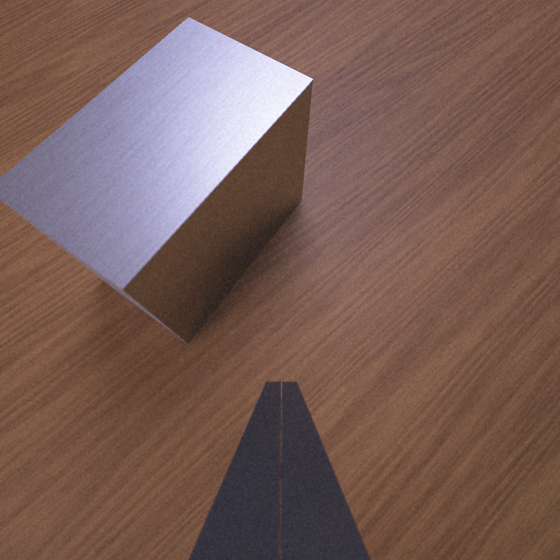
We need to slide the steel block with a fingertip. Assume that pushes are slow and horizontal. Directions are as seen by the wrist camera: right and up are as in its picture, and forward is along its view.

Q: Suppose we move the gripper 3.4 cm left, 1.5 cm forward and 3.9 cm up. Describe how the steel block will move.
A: It slides, and turns clockwise by about 20° (seen from above).

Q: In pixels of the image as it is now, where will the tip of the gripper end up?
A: (178, 258)

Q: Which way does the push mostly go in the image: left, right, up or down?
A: up

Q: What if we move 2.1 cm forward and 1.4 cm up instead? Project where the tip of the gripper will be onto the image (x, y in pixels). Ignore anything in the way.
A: (281, 330)

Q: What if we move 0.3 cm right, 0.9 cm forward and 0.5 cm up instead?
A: (289, 364)

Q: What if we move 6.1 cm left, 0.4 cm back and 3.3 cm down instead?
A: (61, 512)

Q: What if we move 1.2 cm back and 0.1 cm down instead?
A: (281, 406)

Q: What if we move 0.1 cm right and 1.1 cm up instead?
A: (283, 352)
